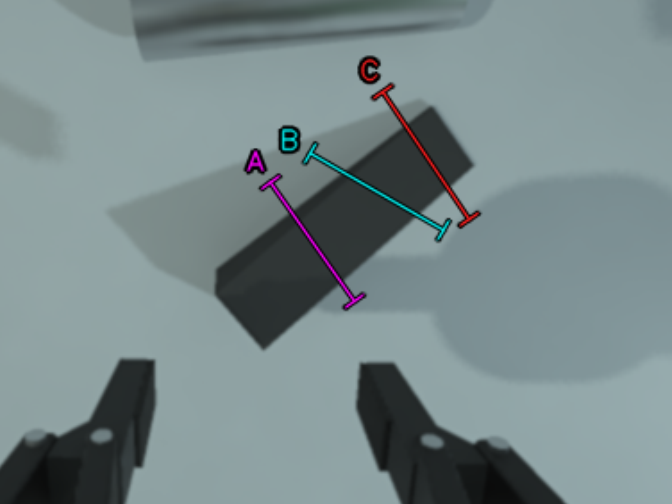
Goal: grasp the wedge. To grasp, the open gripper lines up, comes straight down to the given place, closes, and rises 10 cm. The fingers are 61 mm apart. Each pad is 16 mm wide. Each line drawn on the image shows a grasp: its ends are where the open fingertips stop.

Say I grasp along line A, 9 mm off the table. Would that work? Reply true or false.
true
